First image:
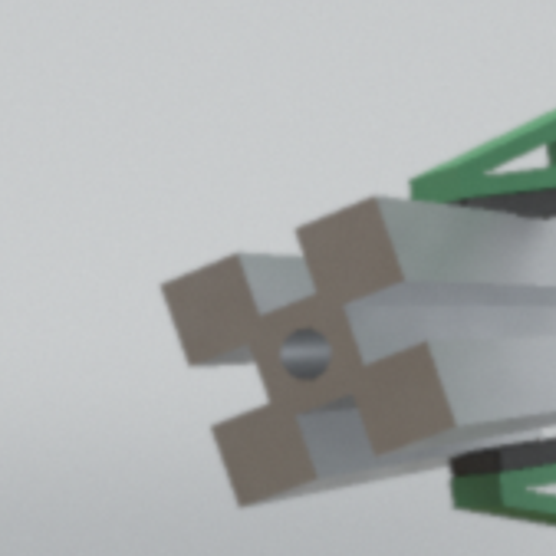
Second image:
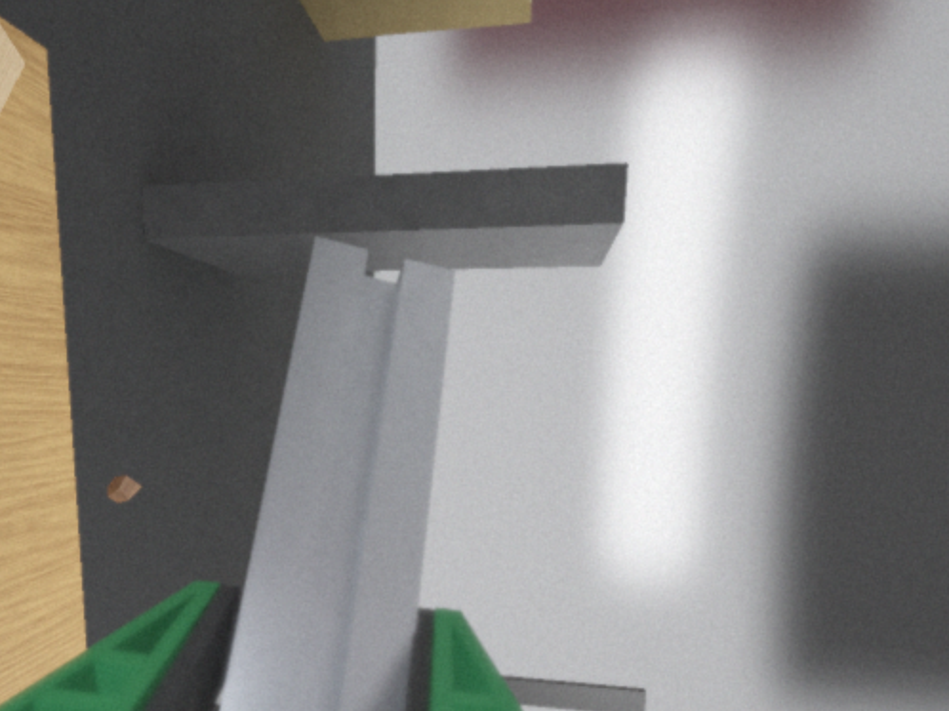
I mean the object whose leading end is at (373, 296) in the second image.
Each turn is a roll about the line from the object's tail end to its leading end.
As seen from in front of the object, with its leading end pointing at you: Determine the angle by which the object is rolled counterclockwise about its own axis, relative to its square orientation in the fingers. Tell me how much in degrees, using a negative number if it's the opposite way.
12
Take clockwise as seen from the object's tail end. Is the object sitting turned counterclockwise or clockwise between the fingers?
clockwise
